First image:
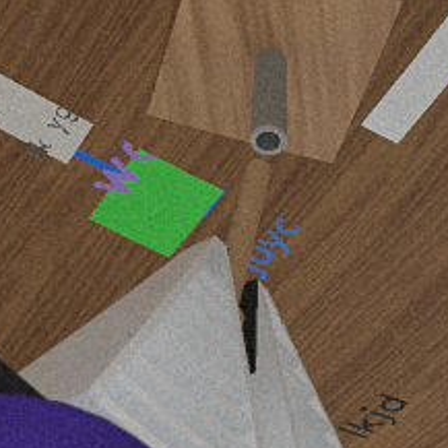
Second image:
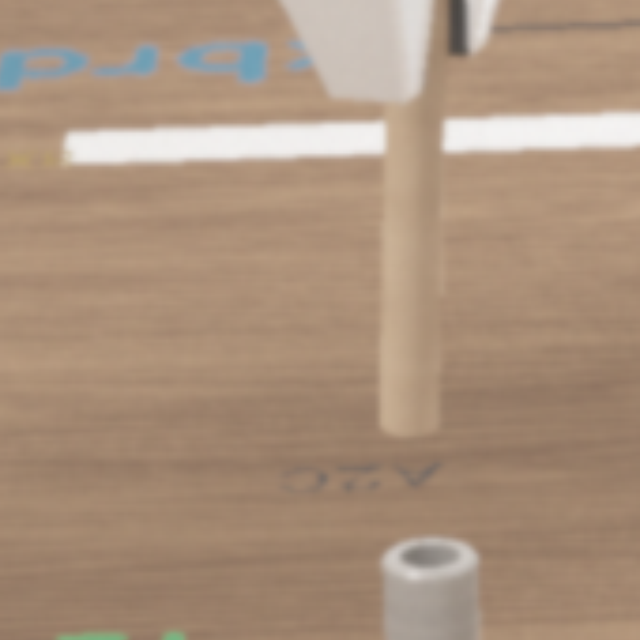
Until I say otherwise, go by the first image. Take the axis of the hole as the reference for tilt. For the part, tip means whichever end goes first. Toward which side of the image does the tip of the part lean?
Right
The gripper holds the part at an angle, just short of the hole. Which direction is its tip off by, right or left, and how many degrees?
Right, 7 degrees
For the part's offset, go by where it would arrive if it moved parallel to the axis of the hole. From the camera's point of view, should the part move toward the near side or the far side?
Toward the far side.
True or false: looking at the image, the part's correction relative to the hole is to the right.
True
